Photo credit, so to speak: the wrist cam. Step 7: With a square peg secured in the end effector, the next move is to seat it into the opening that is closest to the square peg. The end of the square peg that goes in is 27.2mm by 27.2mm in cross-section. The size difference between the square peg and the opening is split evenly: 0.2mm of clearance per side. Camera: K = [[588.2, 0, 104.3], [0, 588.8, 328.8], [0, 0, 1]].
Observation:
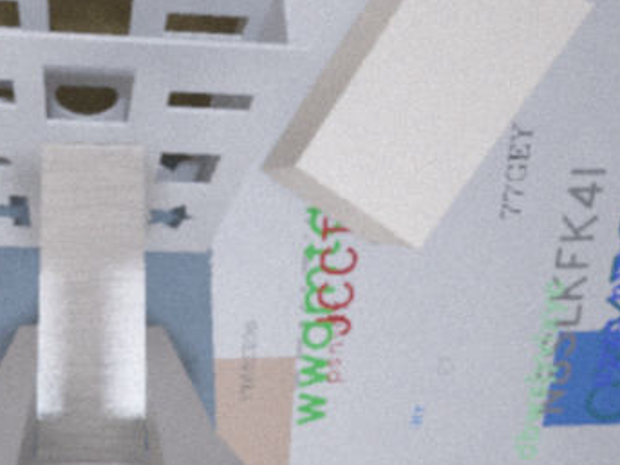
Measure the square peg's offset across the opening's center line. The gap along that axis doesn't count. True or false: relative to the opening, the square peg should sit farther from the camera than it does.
True
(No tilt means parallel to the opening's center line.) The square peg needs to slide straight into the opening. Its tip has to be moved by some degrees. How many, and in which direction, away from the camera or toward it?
10 degrees, away from the camera.
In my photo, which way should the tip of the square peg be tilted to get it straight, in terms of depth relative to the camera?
Away from the camera
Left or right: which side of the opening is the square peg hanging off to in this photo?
right
